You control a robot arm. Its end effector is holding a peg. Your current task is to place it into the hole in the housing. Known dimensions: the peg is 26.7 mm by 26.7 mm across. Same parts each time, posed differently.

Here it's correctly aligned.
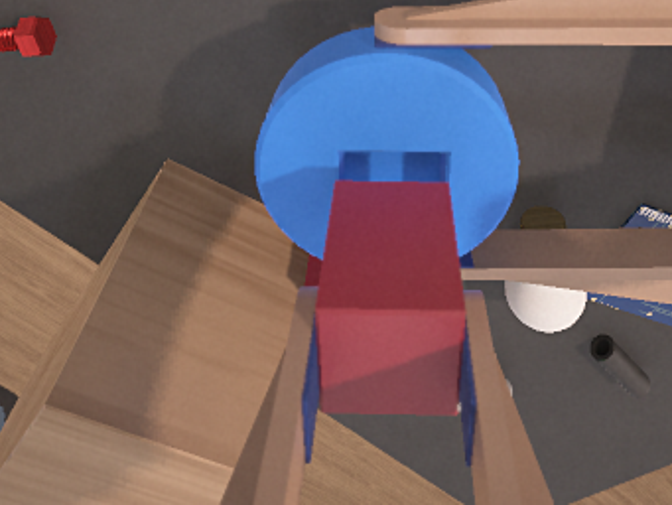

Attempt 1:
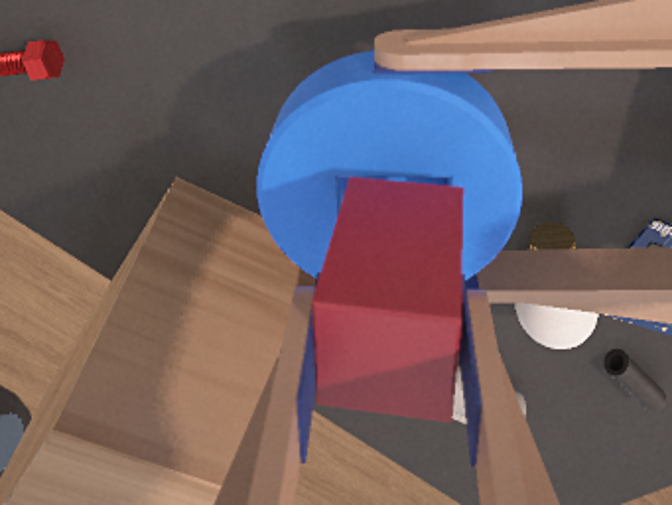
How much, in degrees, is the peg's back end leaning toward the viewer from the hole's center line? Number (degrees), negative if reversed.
0
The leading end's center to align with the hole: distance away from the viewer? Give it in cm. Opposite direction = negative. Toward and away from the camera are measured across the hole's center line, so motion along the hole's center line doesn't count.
0.55

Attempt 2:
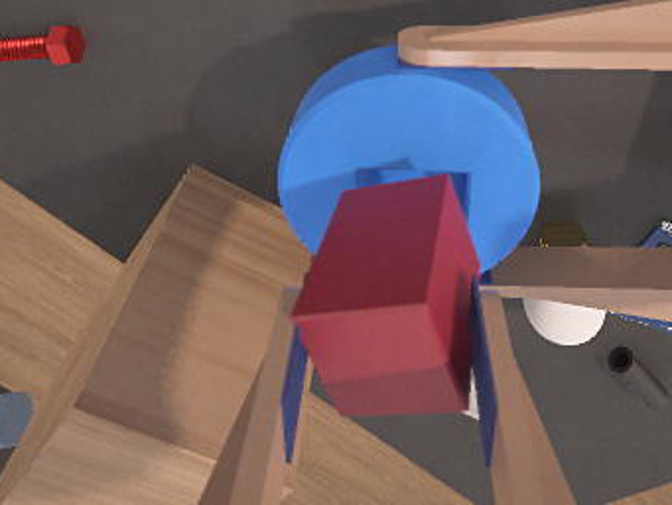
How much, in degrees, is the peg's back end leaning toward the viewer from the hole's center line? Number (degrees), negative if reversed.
-1
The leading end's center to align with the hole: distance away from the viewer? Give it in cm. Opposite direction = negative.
0.56

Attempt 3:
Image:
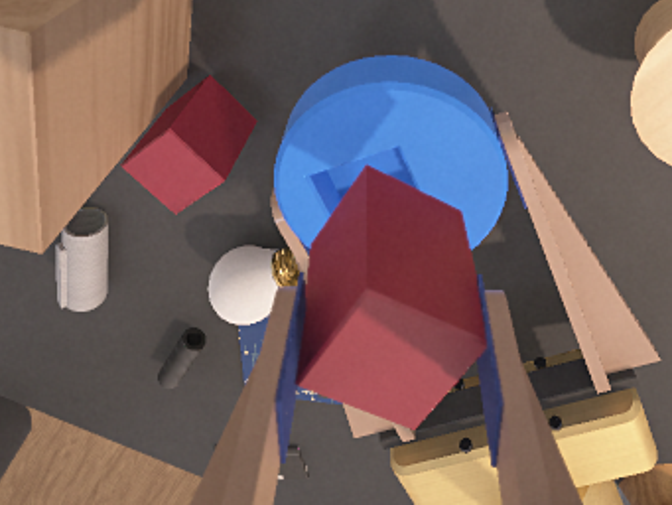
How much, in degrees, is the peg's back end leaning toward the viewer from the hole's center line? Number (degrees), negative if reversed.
0
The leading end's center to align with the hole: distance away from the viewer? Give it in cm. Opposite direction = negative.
1.26
